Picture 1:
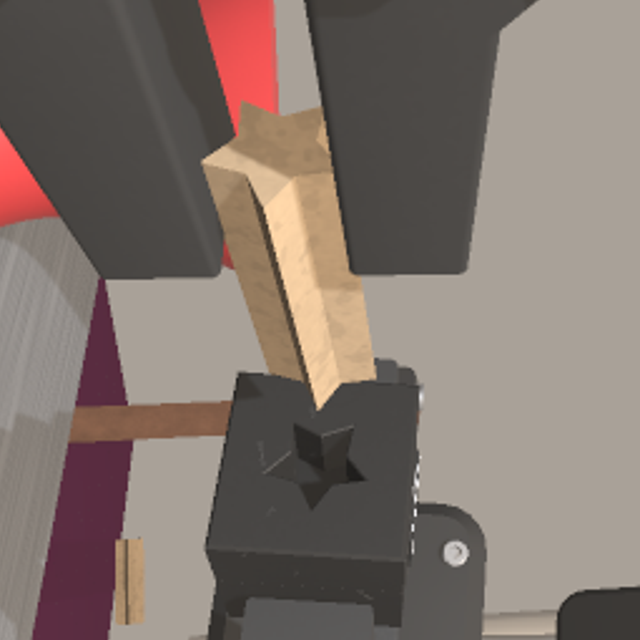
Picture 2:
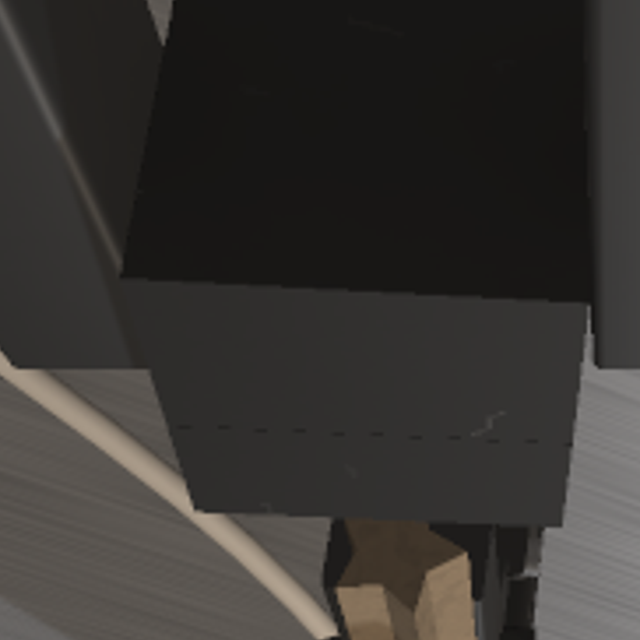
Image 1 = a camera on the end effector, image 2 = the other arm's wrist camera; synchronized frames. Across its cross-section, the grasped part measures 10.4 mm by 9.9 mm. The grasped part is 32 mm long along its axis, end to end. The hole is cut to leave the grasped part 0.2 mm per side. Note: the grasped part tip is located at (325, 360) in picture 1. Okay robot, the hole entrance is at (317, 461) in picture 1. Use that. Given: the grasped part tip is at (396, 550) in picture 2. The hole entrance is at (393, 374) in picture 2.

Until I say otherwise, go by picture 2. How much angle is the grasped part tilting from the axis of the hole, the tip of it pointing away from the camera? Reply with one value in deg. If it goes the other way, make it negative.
-3
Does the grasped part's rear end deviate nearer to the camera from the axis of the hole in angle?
No
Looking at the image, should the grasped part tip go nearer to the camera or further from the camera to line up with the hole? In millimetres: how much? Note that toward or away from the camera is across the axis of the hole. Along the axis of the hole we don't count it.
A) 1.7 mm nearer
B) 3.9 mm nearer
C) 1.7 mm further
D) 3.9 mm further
C
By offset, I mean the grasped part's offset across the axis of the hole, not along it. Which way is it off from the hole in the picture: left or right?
Left
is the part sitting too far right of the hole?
no
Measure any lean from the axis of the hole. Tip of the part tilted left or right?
Left
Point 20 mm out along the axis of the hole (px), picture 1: (307, 373)
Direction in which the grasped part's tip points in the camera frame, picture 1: [-0.05, 0.49, 0.87]
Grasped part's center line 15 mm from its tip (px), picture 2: (410, 618)
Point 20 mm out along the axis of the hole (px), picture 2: (403, 518)
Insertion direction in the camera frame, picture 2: [0.09, -0.48, -0.87]
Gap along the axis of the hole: 22.0 mm
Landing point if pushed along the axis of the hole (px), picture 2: (383, 397)
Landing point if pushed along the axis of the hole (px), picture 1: (333, 458)
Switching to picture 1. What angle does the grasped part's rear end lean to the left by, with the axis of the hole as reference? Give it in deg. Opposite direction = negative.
+4
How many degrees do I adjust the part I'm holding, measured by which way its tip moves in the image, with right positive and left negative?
-4°
